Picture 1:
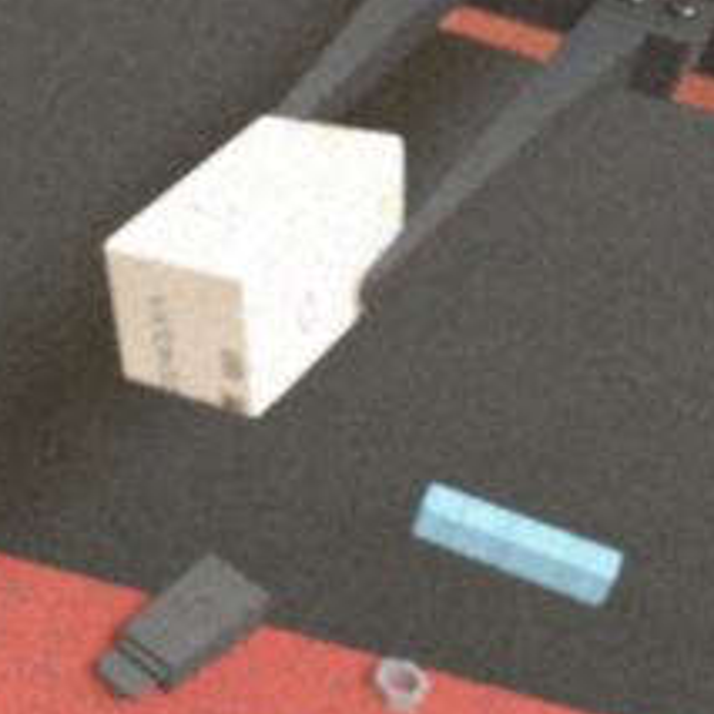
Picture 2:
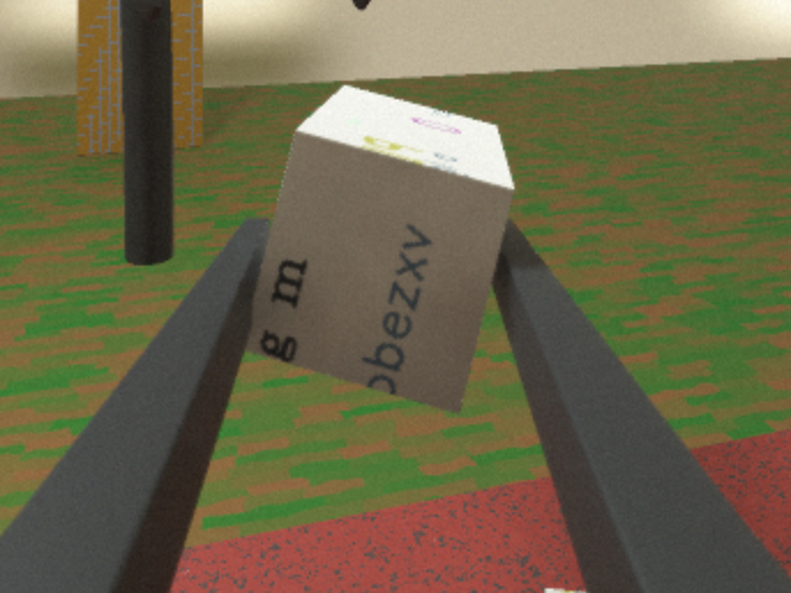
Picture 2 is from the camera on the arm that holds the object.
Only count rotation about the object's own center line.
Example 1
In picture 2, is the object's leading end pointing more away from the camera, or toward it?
Away

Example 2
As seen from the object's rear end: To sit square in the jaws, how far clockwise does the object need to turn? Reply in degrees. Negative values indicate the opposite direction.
-14

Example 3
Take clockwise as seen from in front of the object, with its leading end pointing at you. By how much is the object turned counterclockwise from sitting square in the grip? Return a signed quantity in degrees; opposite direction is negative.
14

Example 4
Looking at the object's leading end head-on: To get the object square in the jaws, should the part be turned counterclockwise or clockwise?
Clockwise
